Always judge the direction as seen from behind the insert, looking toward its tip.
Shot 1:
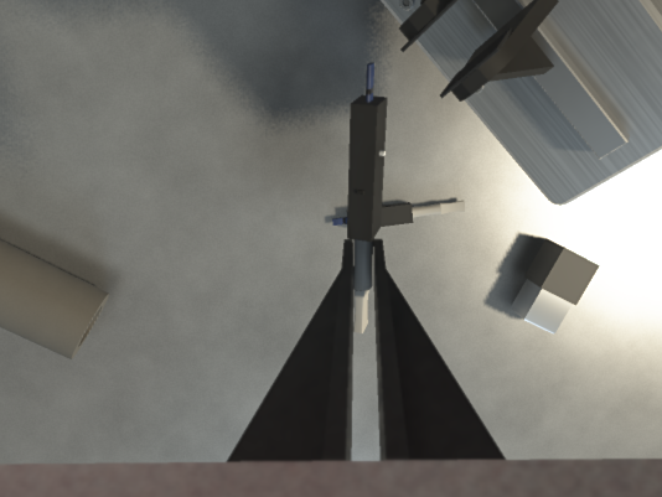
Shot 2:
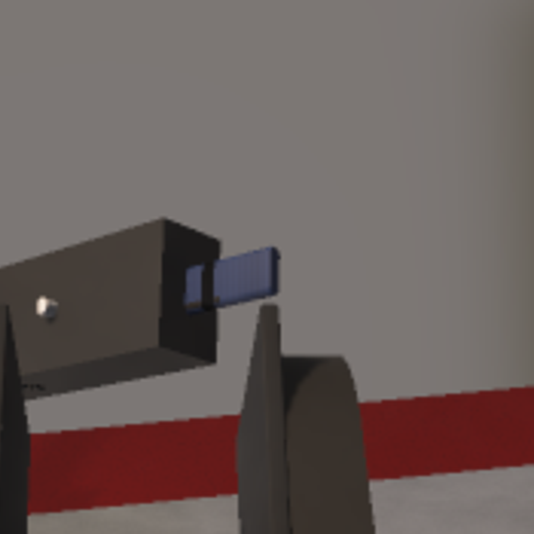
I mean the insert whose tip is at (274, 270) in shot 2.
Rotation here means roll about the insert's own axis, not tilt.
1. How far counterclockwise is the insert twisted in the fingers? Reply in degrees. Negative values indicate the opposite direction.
15
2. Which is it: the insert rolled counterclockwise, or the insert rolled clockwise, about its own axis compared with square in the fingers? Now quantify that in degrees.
15° counterclockwise
